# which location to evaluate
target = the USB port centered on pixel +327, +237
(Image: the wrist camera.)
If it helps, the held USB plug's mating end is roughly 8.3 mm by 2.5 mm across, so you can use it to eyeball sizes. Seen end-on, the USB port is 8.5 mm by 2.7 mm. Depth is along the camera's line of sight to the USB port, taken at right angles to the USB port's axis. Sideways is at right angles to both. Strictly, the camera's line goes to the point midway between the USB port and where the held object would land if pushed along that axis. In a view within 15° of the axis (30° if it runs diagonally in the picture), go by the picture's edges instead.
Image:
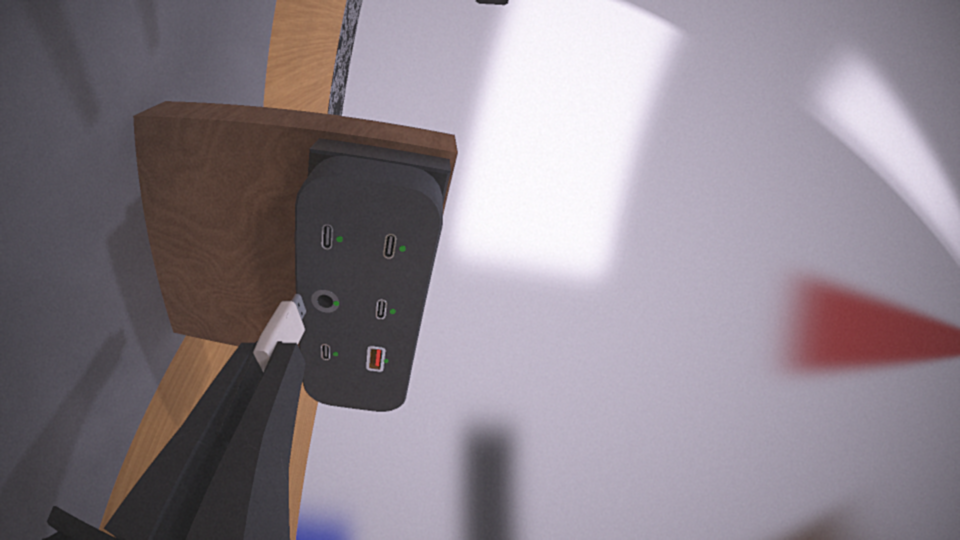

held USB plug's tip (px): (300, 303)
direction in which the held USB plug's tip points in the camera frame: [0.01, -0.54, 0.84]
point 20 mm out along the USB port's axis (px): (312, 273)
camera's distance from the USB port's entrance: 13.0 cm
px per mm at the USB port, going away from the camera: 2.6
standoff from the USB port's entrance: 6.7 mm
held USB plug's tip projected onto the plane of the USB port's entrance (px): (305, 291)

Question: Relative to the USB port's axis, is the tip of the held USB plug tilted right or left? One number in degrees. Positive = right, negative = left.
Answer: 7

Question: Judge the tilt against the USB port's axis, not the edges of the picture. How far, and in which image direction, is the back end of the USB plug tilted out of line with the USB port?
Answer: 7° to the left

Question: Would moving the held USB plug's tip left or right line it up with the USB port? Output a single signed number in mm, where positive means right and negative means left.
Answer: 0.0

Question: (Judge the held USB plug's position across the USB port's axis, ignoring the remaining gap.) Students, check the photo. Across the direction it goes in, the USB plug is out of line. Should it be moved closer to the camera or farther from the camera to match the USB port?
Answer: Closer

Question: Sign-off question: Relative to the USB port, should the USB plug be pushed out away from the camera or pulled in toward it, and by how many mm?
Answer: In toward the camera, 24.7 mm

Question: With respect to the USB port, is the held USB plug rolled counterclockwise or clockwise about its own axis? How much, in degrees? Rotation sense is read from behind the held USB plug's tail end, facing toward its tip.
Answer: counterclockwise, 16 degrees
